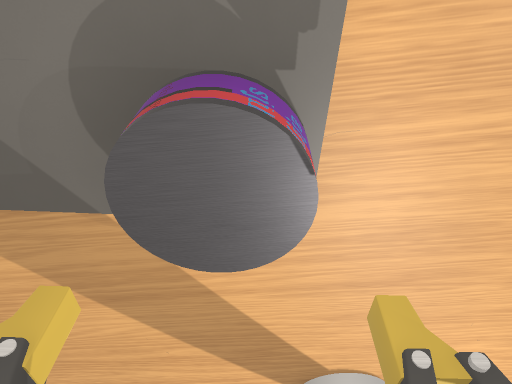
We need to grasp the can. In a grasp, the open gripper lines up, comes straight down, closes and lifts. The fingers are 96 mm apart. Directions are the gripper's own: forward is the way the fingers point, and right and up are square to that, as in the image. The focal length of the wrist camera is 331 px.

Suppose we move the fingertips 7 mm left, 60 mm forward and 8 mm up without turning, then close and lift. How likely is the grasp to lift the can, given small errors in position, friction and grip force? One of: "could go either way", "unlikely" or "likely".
likely
